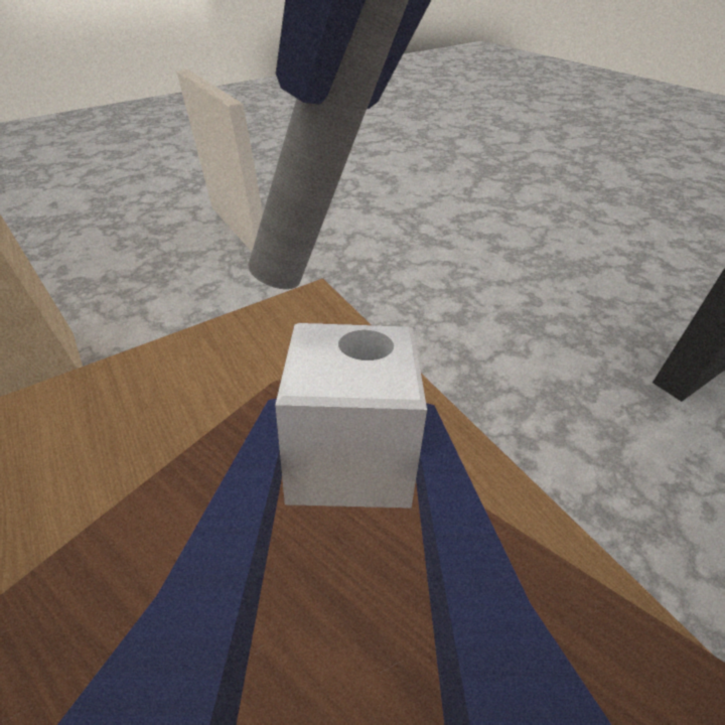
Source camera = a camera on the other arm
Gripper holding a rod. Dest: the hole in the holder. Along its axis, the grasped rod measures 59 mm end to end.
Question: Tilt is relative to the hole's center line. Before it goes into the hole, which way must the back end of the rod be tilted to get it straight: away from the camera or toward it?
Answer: The back end must be tilted 6° away from the camera.

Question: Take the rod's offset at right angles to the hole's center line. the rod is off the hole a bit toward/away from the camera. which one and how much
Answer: away, 2 mm

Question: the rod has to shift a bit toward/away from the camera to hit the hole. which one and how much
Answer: toward, 2 mm

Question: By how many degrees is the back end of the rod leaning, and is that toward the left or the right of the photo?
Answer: 20°, toward the right.

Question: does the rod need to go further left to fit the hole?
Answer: no

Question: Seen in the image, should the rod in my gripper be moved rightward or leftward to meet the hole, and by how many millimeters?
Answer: Rightward, 22 mm
